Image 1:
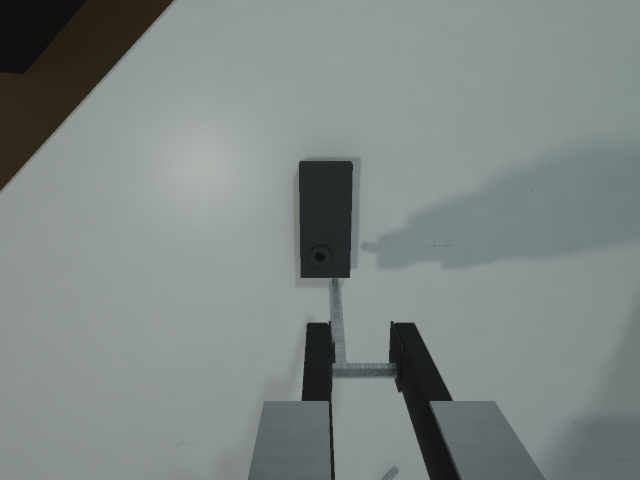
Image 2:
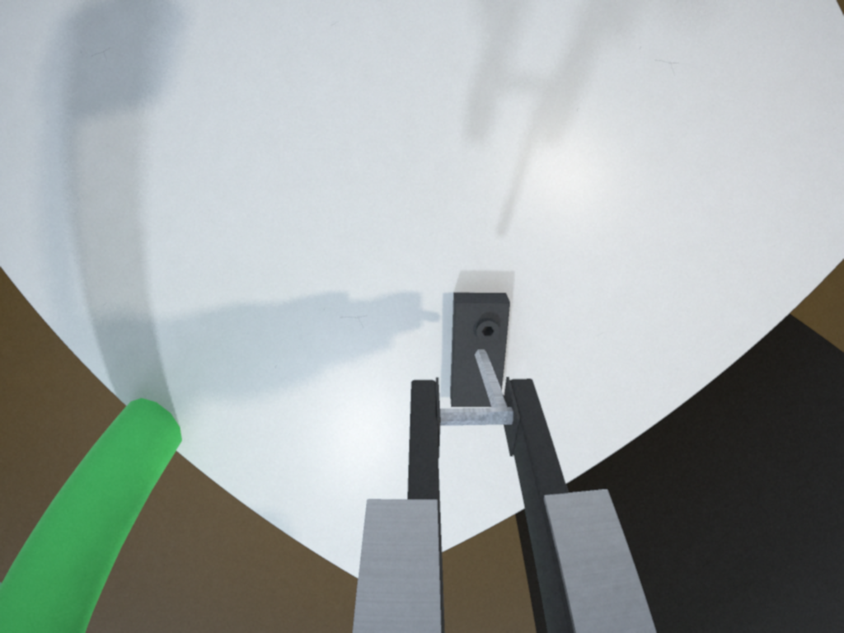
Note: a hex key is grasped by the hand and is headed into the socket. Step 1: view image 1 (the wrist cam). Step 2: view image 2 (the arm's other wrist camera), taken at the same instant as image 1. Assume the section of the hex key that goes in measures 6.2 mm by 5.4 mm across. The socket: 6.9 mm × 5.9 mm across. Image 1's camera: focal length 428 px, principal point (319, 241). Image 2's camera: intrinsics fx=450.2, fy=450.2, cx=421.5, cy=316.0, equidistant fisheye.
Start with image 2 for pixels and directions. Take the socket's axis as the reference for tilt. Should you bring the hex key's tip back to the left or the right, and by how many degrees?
The right, 3.1°
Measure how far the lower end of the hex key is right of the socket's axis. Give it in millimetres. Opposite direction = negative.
-6.4
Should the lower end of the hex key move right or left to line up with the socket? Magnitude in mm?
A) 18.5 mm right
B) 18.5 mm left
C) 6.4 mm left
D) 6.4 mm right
D
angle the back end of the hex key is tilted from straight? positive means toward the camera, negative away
+8.4°
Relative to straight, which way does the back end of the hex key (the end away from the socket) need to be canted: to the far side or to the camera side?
Far side
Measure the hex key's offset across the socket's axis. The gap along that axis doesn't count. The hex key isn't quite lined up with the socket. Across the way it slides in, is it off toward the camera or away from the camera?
toward
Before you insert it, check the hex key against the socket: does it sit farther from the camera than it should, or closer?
Closer
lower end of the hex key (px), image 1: (334, 282)
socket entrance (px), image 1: (320, 257)
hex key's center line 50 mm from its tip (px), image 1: (338, 345)
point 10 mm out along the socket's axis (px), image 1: (320, 263)
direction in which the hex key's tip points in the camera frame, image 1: [0.00, -0.46, 0.89]
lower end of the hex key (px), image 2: (480, 354)
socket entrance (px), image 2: (488, 331)
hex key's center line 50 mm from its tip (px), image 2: (496, 398)
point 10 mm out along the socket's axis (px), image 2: (490, 339)
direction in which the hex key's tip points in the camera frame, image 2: [0.00, -0.26, 0.96]
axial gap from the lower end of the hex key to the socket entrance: 31.3 mm
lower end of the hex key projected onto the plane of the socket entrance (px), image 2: (474, 326)
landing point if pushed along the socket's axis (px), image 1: (332, 261)
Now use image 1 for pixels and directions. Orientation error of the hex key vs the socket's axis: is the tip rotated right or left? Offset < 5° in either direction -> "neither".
neither
